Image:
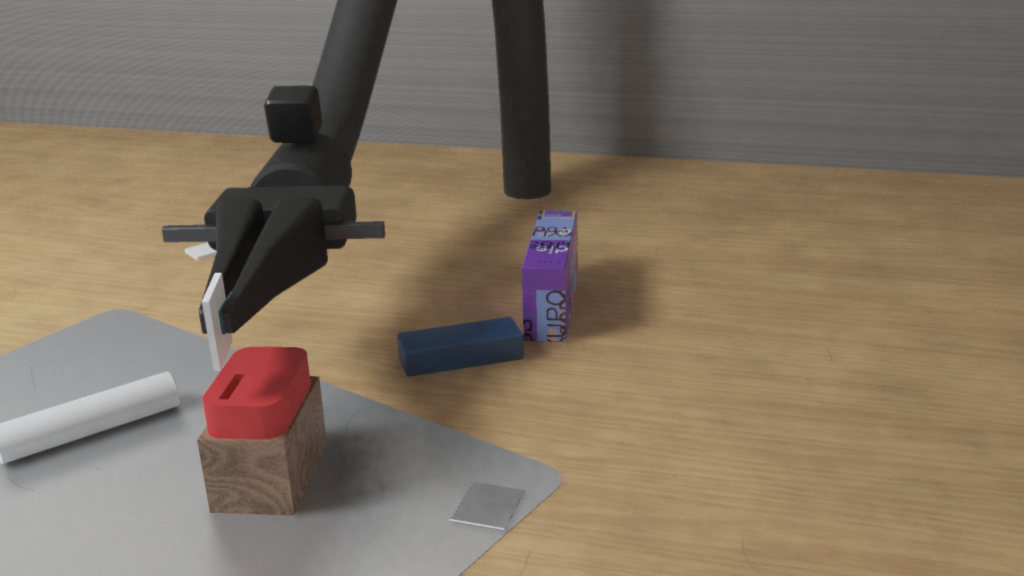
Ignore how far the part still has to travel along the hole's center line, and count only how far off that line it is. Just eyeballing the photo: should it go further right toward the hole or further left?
It should go further right.

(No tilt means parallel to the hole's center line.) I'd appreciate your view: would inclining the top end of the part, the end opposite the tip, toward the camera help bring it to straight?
No

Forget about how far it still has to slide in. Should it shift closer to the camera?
No

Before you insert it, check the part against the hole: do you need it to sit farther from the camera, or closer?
Farther

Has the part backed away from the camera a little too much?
No

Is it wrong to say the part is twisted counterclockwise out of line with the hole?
No
